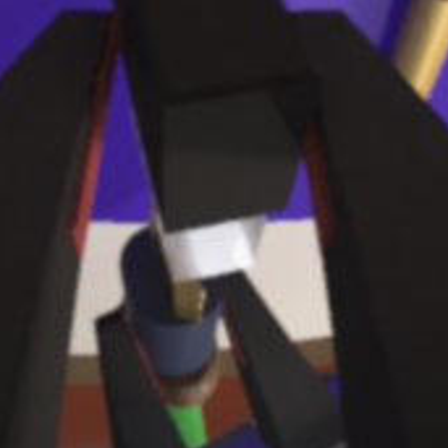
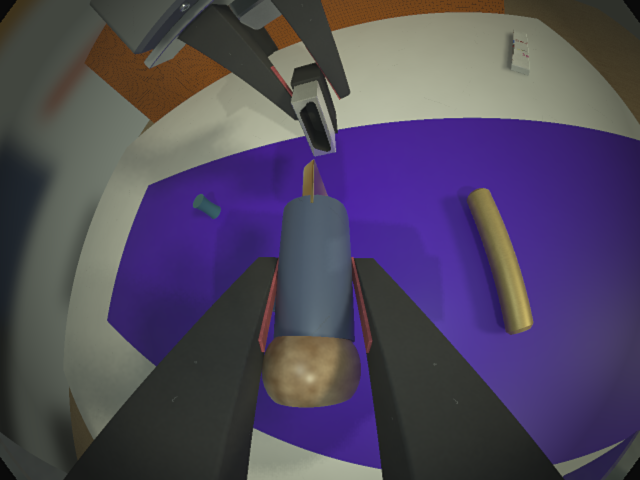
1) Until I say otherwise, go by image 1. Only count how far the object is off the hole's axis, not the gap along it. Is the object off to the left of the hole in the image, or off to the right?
It's off to the left.

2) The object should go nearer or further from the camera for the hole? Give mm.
Nearer, 4.9 mm.

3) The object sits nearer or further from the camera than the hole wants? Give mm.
Further, 4.9 mm.

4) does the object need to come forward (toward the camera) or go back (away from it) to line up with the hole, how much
forward, 4.9 mm
